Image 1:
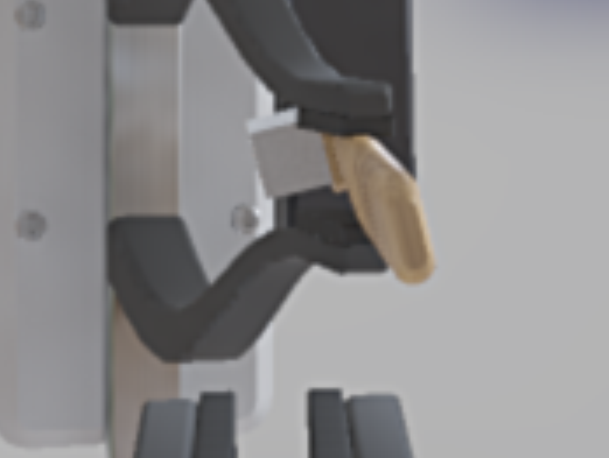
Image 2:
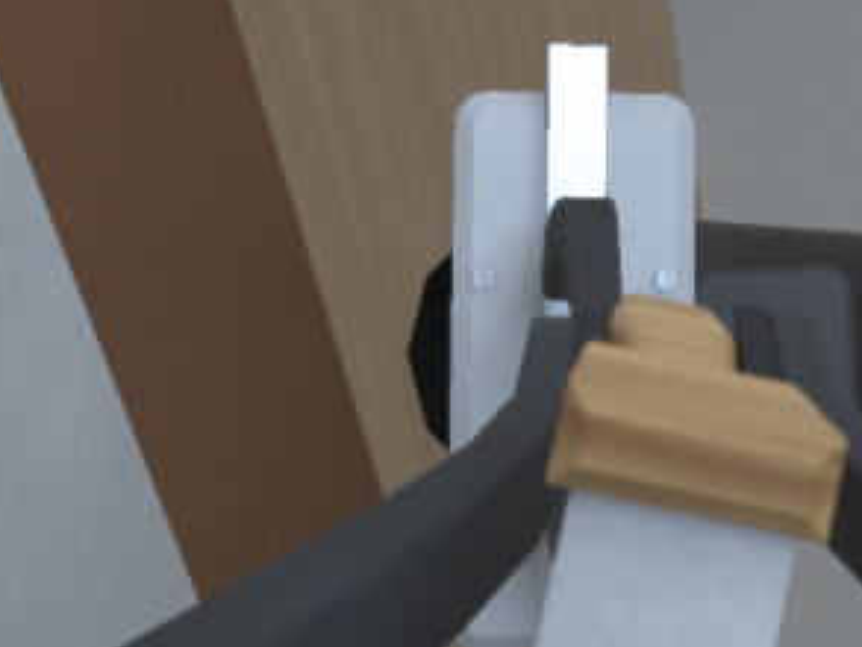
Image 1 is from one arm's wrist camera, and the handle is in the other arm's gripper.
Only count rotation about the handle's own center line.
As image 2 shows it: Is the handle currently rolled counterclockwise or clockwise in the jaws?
clockwise
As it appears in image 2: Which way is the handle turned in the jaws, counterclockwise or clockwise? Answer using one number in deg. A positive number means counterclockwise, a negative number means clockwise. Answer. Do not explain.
-14
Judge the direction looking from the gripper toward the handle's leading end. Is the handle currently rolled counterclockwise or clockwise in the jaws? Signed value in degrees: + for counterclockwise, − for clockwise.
-14
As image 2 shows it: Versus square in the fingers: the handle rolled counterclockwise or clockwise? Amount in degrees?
clockwise, 14 deg
